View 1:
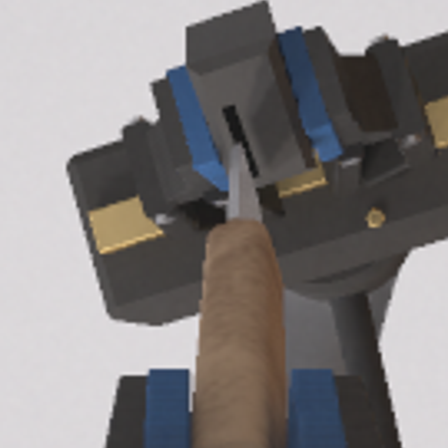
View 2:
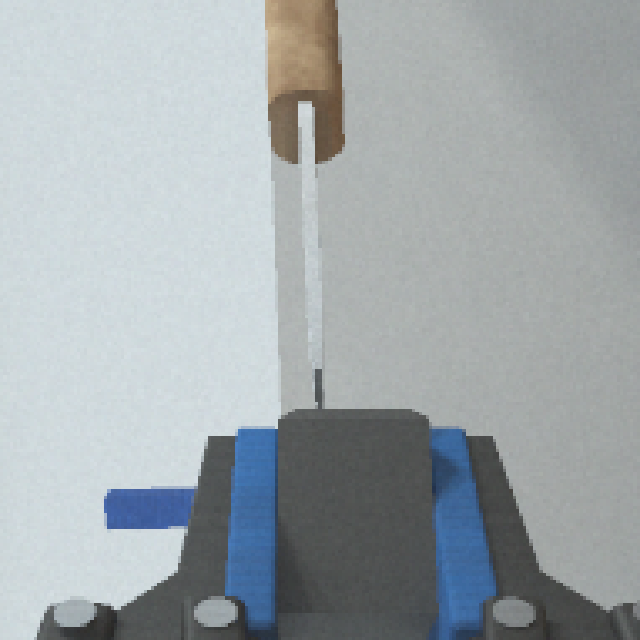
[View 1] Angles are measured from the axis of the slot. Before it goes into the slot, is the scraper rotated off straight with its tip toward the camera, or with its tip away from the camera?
It's rotated with its tip away from the camera.

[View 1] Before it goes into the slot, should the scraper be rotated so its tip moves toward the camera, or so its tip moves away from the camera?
It should be rotated so its tip moves toward the camera.

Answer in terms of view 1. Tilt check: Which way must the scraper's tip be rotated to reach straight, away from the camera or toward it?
The tip must be rotated 3° toward the camera.

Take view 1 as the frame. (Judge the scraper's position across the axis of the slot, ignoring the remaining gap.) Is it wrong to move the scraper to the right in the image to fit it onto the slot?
Yes

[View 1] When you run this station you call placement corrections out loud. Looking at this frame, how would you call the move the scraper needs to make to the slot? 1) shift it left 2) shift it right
1

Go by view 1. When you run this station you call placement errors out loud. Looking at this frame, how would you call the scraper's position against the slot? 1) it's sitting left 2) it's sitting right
2

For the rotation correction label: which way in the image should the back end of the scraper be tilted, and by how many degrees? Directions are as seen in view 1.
Right, 3°

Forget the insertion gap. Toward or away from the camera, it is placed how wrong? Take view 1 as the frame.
Too far away from the camera

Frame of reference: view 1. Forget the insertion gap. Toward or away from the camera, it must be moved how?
Toward the camera
